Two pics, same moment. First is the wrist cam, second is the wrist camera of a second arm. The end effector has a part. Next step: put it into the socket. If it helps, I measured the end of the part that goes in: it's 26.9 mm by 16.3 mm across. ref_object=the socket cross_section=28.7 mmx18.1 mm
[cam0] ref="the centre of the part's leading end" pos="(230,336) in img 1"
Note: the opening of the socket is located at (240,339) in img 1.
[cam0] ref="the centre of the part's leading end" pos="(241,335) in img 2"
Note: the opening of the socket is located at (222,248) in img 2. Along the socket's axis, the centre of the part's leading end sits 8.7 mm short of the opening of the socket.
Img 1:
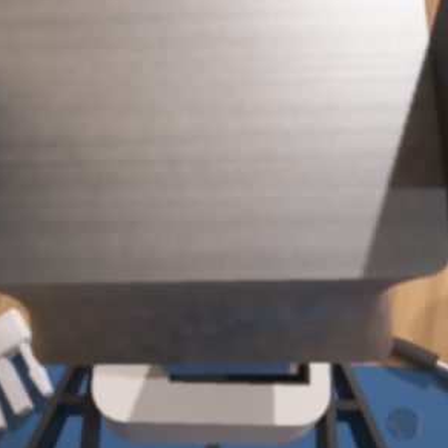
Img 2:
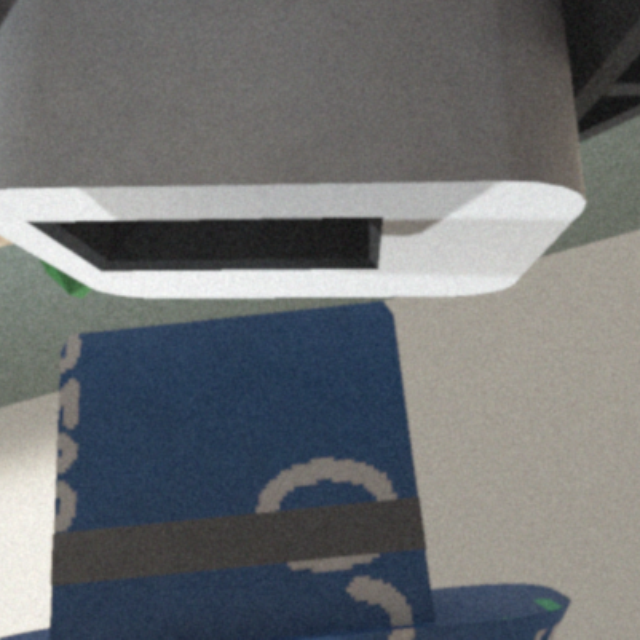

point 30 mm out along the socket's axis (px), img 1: (250,288)
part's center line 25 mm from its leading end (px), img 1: (223,299)
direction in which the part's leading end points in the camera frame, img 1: [0.05, 0.36, 0.93]
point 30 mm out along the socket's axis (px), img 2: (205,597)
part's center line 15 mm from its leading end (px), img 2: (251,517)
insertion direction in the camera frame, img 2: [0.00, -0.94, 0.34]
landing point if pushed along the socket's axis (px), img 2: (245,242)
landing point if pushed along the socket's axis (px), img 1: (228,349)

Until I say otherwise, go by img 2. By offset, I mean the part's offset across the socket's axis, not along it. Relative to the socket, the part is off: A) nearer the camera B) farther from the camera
A

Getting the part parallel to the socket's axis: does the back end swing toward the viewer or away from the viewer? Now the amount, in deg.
away, 4°

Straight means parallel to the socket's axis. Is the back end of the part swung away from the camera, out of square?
No

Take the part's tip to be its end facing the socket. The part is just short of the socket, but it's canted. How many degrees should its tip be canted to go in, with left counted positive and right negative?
-5°
